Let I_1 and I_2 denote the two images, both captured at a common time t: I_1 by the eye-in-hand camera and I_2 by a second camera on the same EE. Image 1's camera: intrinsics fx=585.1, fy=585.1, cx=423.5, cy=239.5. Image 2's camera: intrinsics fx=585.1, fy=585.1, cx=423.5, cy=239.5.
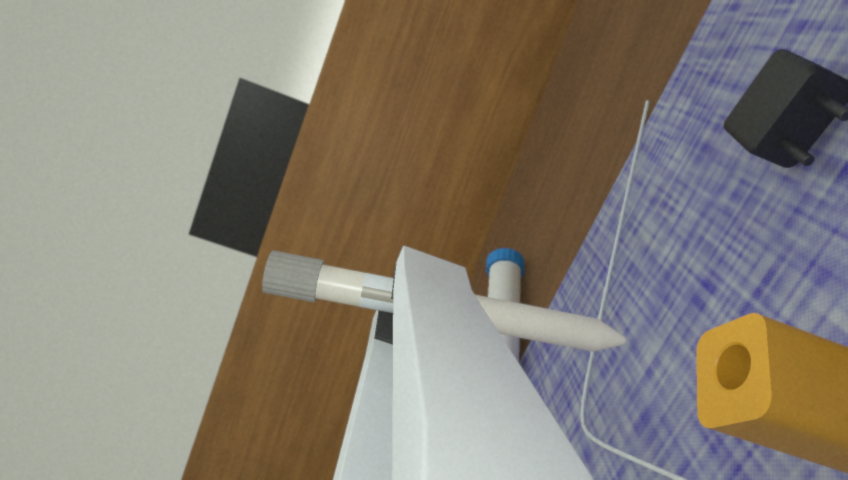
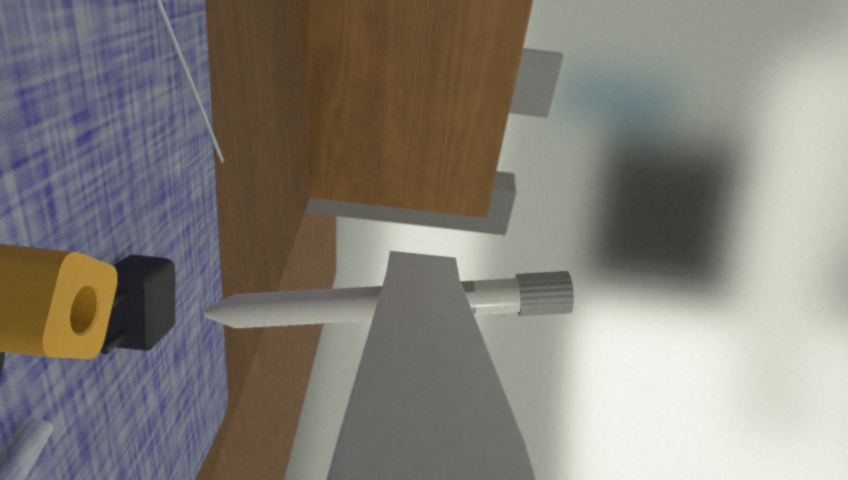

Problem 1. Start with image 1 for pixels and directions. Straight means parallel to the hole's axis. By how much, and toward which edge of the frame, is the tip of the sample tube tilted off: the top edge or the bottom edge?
8° toward the top edge
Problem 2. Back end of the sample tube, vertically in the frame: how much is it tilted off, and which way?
8°, down
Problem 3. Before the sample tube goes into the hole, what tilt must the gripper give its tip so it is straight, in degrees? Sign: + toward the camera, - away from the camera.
-6°
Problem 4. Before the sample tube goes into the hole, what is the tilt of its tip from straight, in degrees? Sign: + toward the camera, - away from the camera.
+6°
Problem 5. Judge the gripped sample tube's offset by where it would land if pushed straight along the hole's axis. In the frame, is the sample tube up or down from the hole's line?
It's down from the line in the frame.
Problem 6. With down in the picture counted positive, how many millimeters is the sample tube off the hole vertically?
3.0 mm
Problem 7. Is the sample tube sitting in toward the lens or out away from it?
out
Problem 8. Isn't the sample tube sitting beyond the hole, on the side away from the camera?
Yes
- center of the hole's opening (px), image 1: (731, 366)
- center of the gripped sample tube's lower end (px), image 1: (623, 340)
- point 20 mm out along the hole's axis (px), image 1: (667, 343)
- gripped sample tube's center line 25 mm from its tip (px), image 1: (531, 322)
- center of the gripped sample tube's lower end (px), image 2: (205, 312)
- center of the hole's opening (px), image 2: (85, 309)
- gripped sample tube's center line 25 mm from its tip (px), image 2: (301, 307)
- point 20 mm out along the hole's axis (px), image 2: (162, 318)
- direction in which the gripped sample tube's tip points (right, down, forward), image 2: [-1.00, 0.06, 0.02]
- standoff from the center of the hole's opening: 31.5 mm
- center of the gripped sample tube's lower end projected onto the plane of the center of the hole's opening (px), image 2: (83, 299)
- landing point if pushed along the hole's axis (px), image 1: (724, 375)
